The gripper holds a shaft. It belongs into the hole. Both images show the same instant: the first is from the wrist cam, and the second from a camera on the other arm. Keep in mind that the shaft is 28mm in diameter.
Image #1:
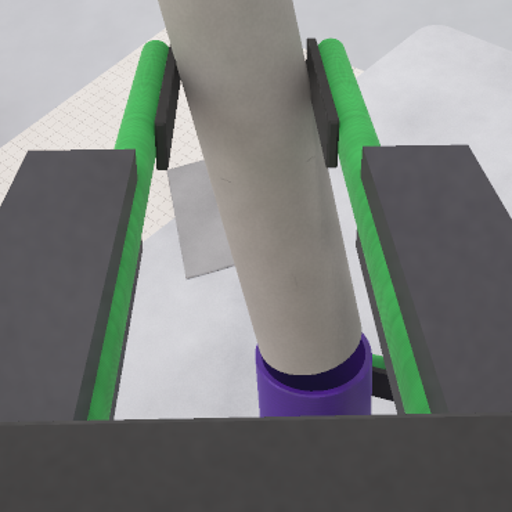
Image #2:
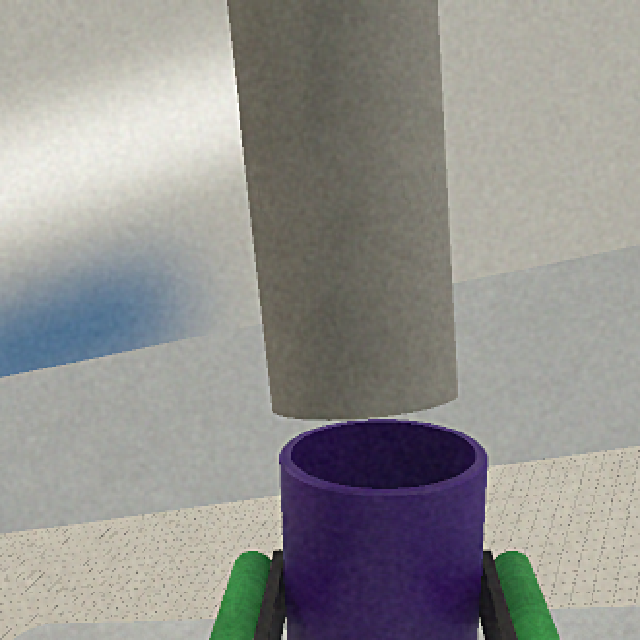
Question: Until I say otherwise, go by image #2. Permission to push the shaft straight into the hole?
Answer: Not yet. Swing the shaft's rear end 5° right and 8° towards the camera, pivoting on its tip. Move the shaft 3 mm right and 1 mm away from the camera. Then guide it straight in.
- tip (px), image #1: [309, 334]
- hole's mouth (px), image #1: [313, 351]
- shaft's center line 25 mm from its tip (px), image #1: [291, 260]
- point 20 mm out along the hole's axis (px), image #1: [310, 293]
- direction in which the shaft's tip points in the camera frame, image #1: [0.22, 0.88, 0.42]
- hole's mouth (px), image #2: [383, 452]
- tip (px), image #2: [364, 400]
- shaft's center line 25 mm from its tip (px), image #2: [350, 225]
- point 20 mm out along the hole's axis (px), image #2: [384, 323]
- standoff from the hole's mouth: 8 mm
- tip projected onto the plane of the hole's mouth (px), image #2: [364, 453]
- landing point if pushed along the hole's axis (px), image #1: [310, 358]
